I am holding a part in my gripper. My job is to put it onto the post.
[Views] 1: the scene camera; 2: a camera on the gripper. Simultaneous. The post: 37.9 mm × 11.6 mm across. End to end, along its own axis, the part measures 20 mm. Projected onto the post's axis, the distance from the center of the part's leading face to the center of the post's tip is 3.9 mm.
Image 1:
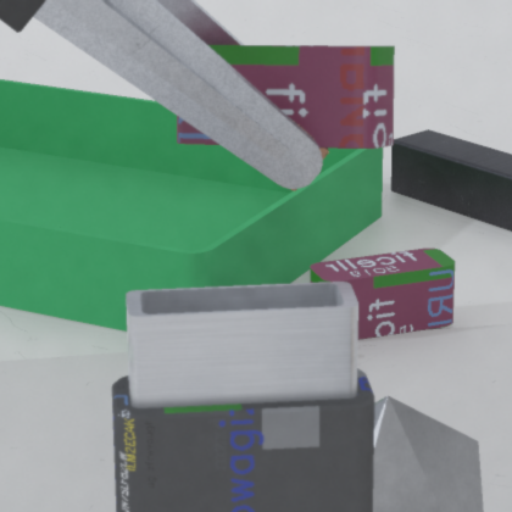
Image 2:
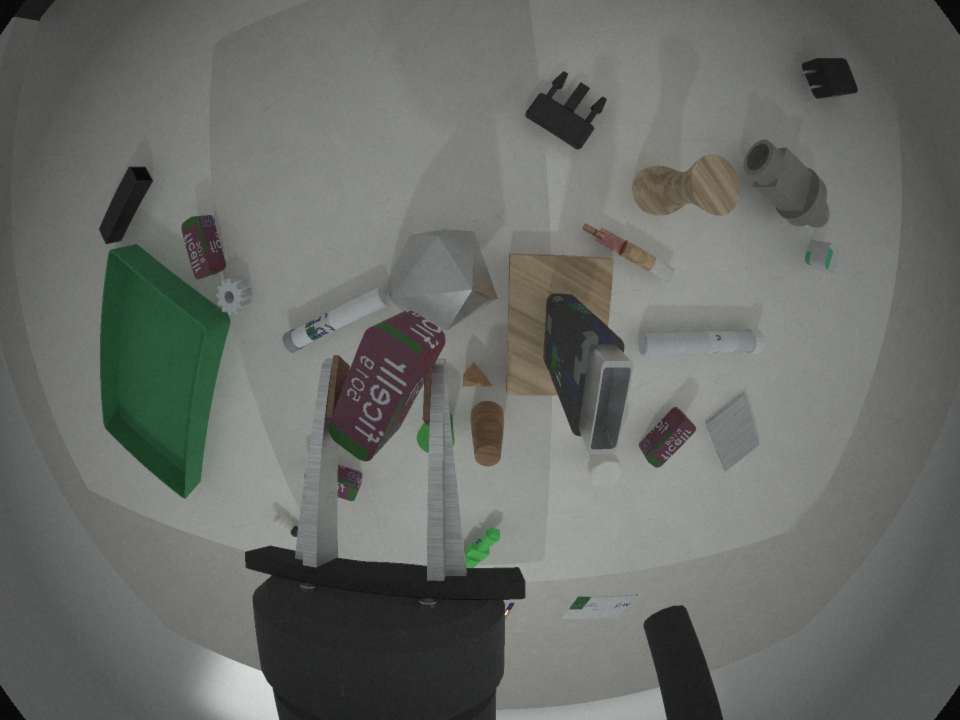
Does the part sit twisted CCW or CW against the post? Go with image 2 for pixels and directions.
It sits twisted 29° CW.
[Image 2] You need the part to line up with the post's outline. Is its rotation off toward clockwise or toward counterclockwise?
It's off toward clockwise.
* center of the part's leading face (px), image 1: (283, 144)
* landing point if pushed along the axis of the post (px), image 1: (283, 163)
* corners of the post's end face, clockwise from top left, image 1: (125, 290), (349, 281), (359, 306), (128, 317)
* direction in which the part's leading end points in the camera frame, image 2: [0.26, -0.32, 0.91]
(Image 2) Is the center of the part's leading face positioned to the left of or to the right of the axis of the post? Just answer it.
left
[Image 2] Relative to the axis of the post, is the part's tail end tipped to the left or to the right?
left
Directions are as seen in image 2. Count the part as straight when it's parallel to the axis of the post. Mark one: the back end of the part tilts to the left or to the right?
left
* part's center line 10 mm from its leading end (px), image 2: (384, 387)
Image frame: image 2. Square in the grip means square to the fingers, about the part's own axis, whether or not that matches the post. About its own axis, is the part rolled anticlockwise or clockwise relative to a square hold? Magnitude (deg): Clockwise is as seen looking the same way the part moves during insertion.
30 degrees clockwise
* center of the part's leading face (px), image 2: (399, 375)
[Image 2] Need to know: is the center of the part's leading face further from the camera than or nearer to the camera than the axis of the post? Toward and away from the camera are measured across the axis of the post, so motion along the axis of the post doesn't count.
nearer
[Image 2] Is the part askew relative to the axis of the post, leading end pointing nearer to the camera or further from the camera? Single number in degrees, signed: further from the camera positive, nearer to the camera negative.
4
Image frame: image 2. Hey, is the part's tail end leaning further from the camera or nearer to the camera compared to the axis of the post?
nearer
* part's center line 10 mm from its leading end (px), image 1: (284, 94)
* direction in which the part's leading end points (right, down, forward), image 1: [0.00, 0.99, 0.13]
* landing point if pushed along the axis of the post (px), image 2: (401, 370)
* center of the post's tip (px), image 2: (610, 410)
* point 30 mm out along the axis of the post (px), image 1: (239, 124)
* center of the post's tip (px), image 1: (241, 298)
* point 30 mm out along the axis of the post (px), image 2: (640, 462)
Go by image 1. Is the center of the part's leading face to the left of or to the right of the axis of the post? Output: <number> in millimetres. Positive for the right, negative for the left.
8
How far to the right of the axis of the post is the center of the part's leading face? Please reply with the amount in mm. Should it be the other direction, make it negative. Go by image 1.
8
